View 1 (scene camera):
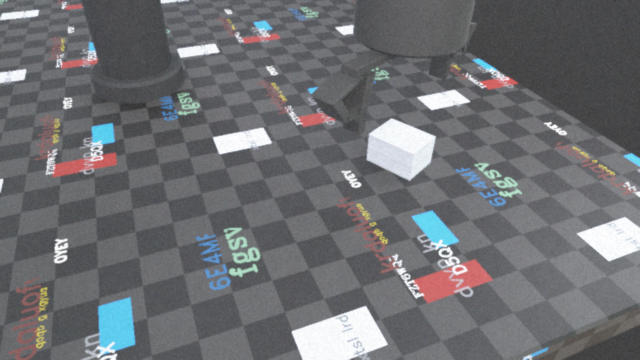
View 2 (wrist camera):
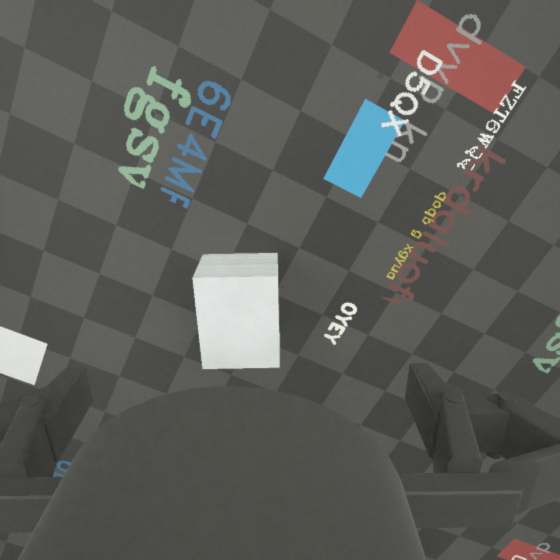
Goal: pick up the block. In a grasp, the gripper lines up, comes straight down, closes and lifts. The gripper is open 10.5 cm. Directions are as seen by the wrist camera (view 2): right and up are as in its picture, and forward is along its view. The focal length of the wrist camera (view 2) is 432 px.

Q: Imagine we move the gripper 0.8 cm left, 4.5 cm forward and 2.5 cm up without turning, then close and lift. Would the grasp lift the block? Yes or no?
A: Yes

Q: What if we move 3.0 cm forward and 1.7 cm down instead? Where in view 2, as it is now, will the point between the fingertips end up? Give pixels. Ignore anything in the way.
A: (254, 406)

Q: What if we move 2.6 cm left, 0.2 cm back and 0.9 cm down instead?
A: (166, 411)

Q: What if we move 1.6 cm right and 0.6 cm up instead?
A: (295, 363)

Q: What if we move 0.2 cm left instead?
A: (243, 382)

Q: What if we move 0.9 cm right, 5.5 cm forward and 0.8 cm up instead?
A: (277, 336)

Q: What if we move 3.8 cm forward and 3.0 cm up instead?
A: (255, 289)
